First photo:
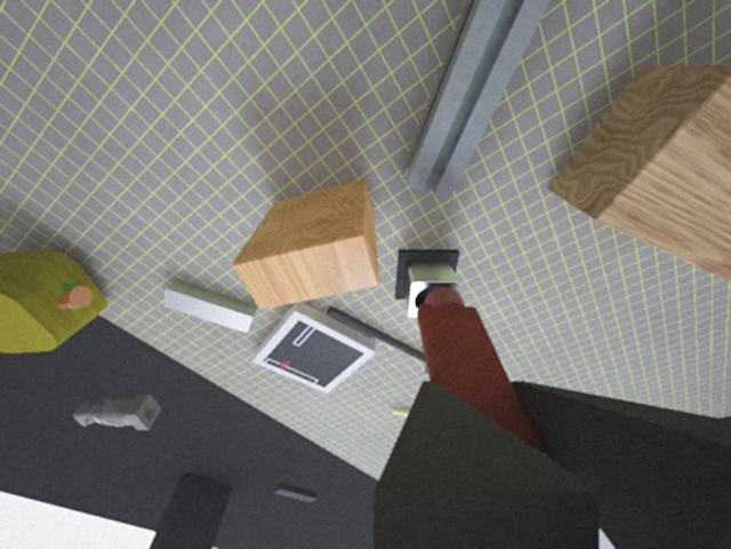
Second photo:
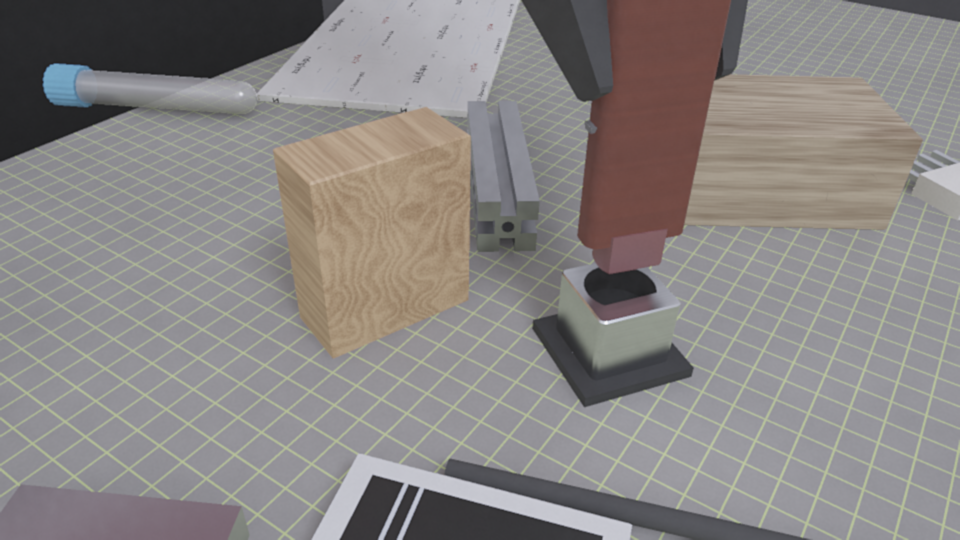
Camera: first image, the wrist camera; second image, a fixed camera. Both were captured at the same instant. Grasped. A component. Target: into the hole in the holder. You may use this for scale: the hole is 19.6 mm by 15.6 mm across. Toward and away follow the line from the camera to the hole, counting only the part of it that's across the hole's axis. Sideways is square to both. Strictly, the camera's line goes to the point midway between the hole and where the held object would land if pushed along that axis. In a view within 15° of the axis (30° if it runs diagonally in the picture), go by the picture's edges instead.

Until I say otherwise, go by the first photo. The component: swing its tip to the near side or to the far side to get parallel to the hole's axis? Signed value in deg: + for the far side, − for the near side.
0
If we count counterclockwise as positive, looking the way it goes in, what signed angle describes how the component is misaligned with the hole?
-5°
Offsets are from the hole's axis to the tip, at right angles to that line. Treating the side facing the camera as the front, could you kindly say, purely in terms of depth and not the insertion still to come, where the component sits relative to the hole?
In front of it
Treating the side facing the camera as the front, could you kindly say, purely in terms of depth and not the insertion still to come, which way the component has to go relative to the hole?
Toward the back
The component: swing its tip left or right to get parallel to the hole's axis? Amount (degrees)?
0°
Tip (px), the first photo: (442, 301)
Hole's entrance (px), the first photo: (432, 300)
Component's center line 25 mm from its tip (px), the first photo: (455, 339)
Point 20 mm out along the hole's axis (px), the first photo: (440, 328)
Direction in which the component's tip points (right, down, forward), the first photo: [0.01, -0.58, 0.82]
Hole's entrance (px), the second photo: (620, 286)
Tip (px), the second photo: (626, 258)
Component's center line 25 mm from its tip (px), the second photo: (638, 178)
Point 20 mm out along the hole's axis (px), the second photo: (630, 224)
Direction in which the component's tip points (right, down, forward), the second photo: [-0.01, 0.80, 0.60]
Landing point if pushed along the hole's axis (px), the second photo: (623, 274)
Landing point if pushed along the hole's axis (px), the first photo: (440, 294)
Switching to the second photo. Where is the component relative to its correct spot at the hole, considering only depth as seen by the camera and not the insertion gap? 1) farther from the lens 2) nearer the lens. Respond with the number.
1
